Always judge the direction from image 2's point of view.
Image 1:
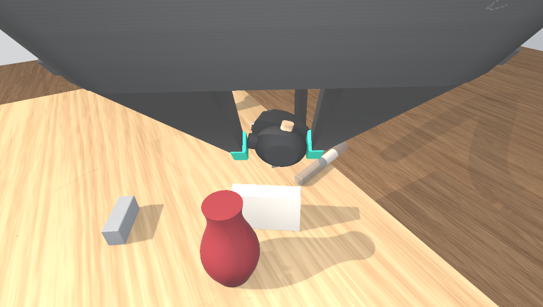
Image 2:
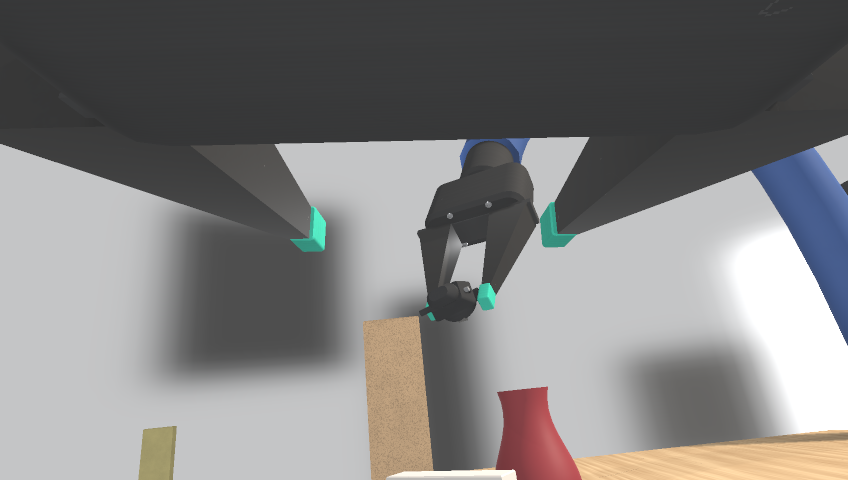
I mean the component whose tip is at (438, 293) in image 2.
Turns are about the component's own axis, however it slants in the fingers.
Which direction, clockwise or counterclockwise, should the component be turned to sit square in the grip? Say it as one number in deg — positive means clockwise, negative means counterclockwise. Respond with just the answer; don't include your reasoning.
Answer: 14.6
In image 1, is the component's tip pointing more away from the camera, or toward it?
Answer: Away
